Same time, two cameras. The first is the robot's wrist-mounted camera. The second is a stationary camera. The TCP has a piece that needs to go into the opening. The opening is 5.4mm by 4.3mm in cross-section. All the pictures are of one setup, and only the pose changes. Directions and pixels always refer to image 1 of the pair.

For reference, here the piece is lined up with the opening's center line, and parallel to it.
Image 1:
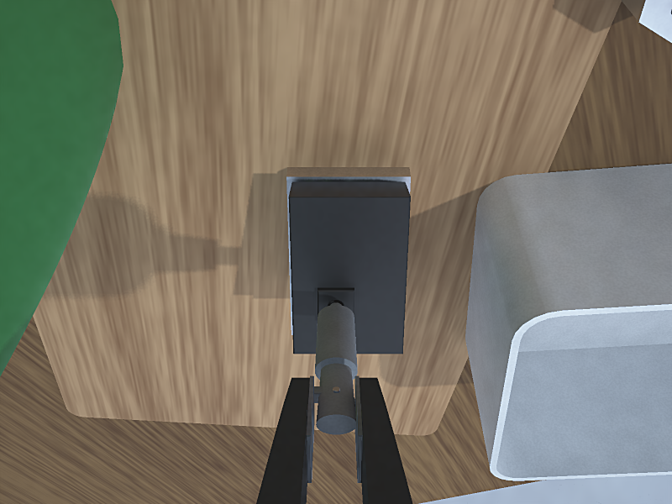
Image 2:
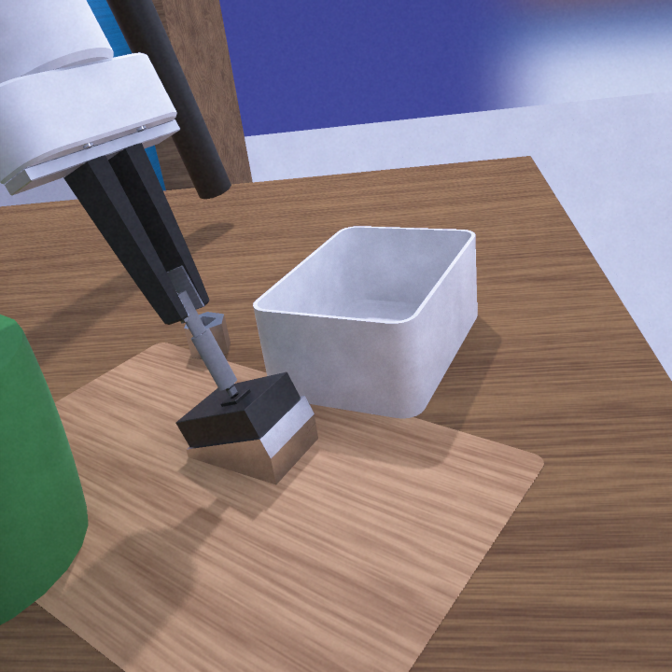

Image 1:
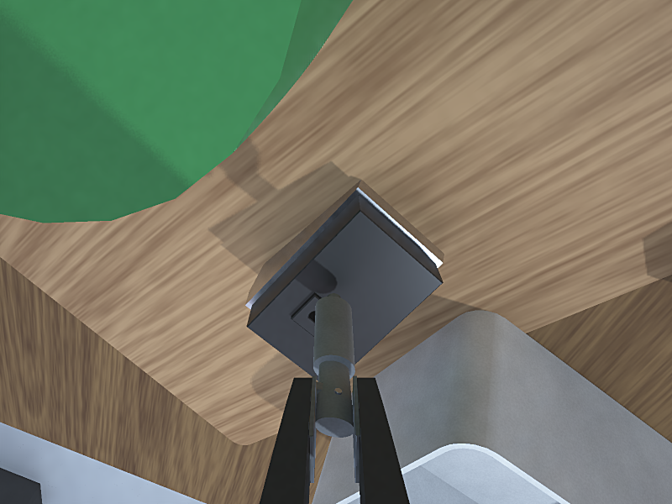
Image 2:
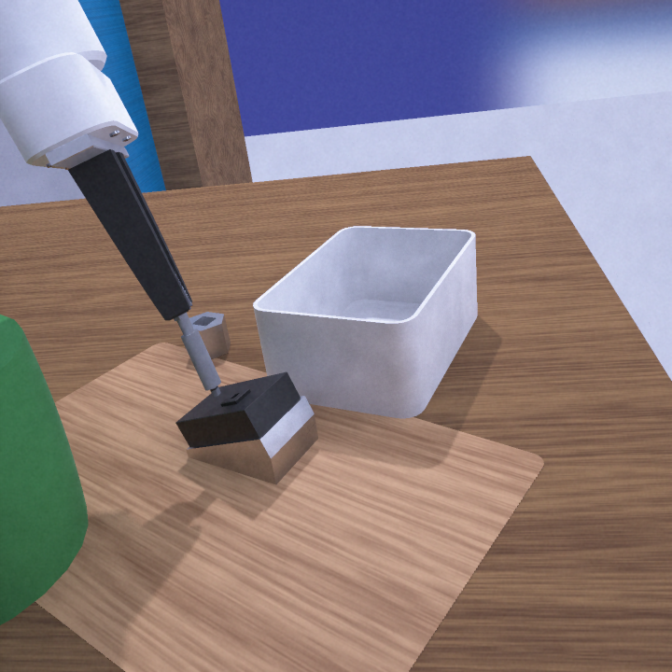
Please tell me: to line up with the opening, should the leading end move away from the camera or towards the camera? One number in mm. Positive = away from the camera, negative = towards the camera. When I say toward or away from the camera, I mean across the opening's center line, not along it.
+9
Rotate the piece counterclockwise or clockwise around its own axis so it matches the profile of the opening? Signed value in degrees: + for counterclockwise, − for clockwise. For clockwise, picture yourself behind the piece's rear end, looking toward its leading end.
-24.3
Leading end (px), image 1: (333, 299)
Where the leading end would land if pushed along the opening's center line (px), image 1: (333, 295)
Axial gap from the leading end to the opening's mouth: 3 mm

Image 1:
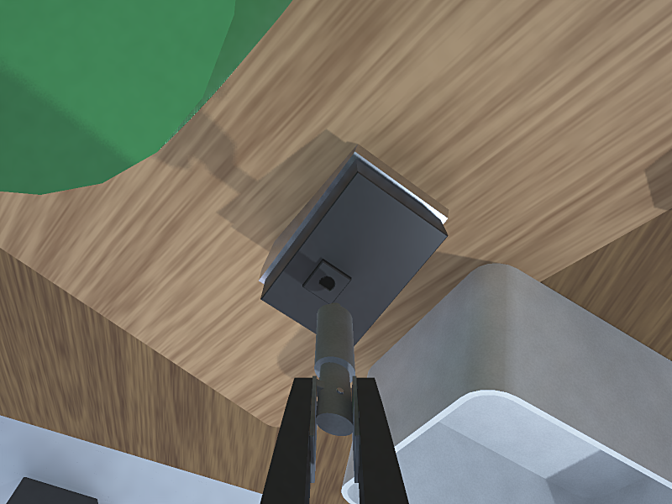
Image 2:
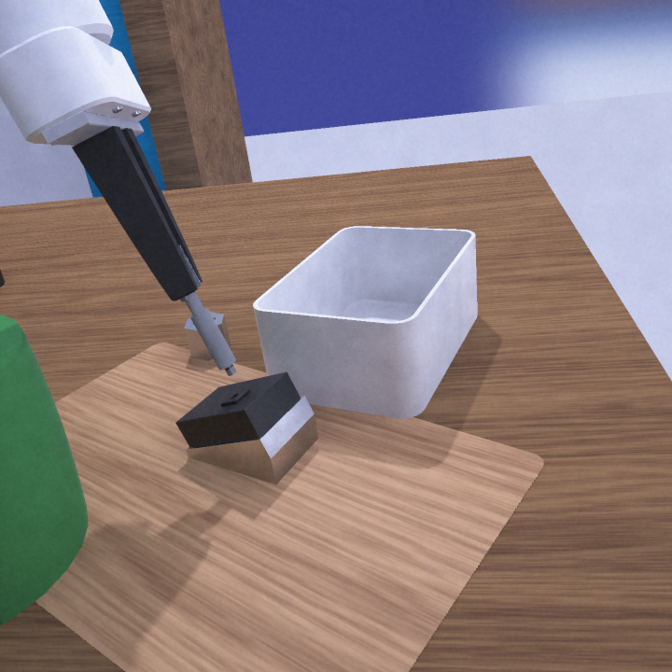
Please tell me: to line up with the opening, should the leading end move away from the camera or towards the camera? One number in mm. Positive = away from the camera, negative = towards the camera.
-4
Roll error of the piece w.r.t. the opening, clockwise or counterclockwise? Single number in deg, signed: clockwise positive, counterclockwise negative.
-10.7
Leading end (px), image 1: (334, 309)
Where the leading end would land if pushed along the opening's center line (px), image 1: (334, 294)
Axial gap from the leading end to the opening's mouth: 11 mm

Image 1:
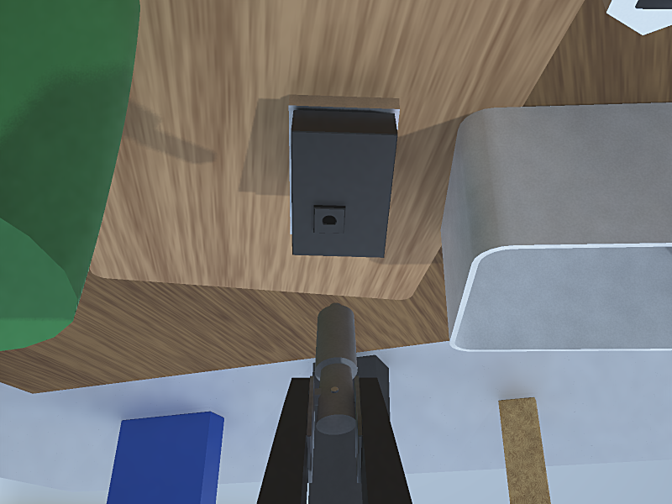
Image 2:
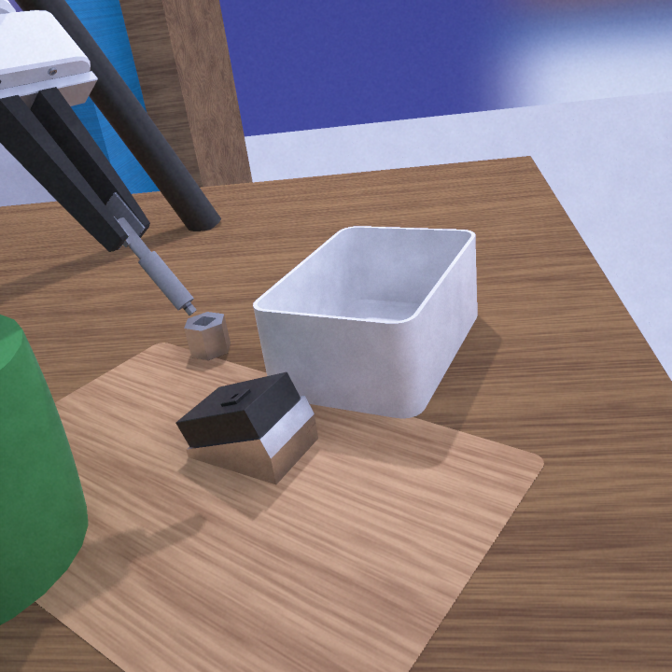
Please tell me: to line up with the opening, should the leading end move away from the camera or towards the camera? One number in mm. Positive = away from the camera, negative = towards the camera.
0
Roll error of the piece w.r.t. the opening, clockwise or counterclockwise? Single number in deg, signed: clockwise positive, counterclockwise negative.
-9.3
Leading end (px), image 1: (335, 309)
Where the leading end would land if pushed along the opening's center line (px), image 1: (335, 221)
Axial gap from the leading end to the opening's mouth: 51 mm

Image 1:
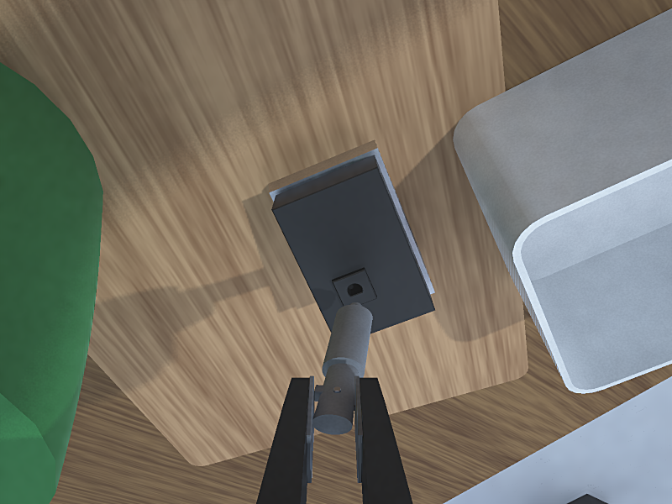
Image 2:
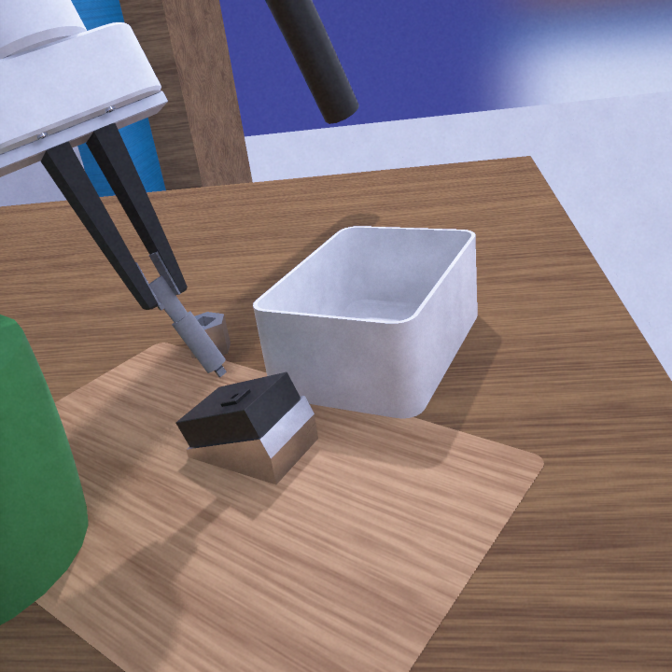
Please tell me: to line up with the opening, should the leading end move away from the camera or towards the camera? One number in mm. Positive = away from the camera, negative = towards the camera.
0
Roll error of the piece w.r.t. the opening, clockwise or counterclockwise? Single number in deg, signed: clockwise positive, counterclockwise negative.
+22.8
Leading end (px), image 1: (355, 308)
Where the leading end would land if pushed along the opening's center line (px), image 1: (354, 290)
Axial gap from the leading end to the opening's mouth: 14 mm
